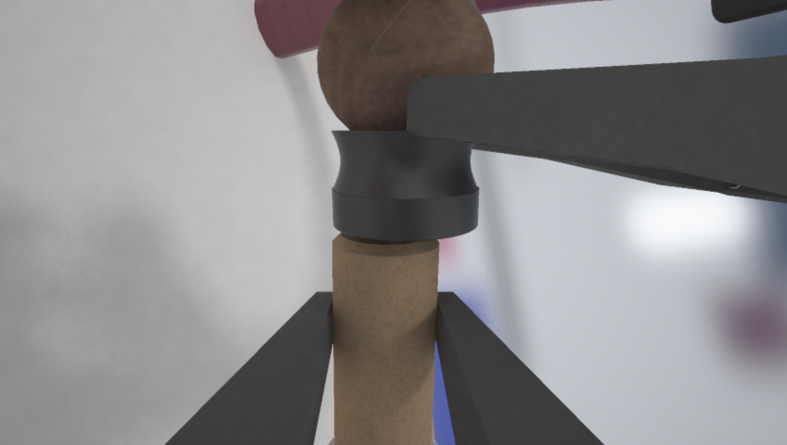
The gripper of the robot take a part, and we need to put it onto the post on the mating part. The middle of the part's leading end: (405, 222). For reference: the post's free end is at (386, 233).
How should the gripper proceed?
Shift the part 4.4 mm to the left and 3.6 mm away from the viewer. Then slide it straight on.
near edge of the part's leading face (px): (406, 241)
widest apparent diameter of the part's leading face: 145 px
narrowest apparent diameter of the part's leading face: 32 px
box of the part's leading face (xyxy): [333, 209, 477, 241]
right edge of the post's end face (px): (431, 234)
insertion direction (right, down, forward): [-0.02, 0.98, 0.20]
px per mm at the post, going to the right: 4.2
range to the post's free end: 10.0 cm
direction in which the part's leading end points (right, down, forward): [0.01, 0.98, 0.22]
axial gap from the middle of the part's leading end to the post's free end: 3.4 mm
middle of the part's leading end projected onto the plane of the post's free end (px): (404, 237)
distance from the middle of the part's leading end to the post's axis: 5.7 mm
